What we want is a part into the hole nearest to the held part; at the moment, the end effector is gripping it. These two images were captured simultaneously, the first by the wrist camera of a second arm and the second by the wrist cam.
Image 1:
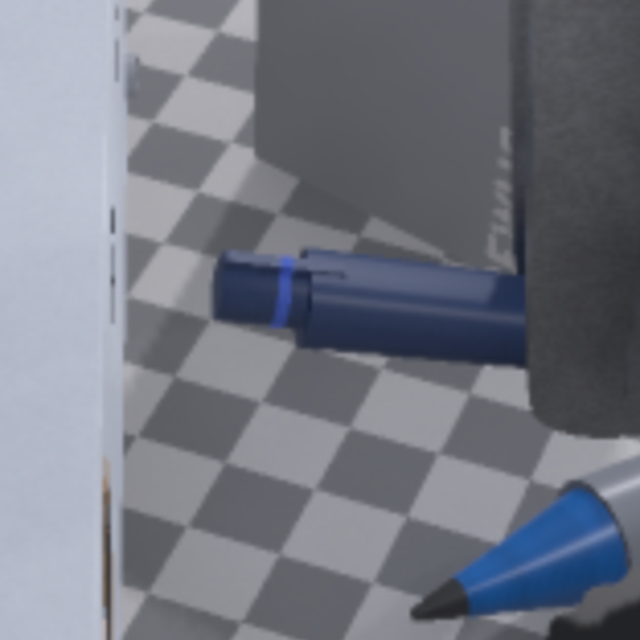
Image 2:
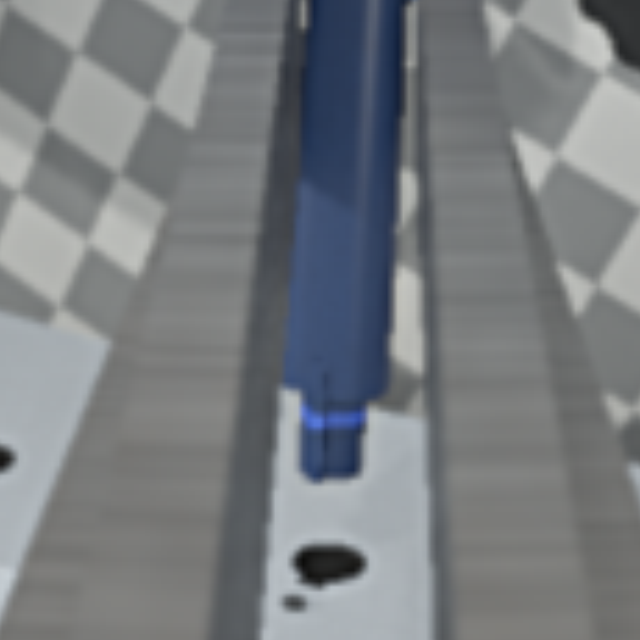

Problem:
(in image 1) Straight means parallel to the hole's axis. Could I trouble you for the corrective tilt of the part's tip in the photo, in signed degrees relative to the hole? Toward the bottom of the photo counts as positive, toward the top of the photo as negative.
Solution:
+6°
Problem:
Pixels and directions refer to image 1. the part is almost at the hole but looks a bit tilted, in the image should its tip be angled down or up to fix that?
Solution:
its tip should be angled down.
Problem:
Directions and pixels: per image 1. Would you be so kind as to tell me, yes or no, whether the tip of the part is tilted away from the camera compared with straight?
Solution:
No
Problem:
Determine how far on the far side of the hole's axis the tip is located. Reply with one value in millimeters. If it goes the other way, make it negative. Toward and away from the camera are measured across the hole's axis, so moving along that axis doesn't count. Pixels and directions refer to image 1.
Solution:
0.8
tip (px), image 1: (216, 288)
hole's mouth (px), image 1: (112, 286)
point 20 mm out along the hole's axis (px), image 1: (354, 286)
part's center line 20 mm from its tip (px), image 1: (447, 313)
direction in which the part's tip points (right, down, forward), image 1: [-0.97, -0.06, -0.22]
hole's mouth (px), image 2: (328, 562)
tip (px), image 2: (329, 470)
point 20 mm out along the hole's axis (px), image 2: (337, 351)
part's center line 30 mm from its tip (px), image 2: (352, 105)
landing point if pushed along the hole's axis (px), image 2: (326, 556)
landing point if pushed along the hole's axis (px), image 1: (113, 288)
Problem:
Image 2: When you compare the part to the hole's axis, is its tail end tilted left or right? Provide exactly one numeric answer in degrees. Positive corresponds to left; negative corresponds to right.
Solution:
-1
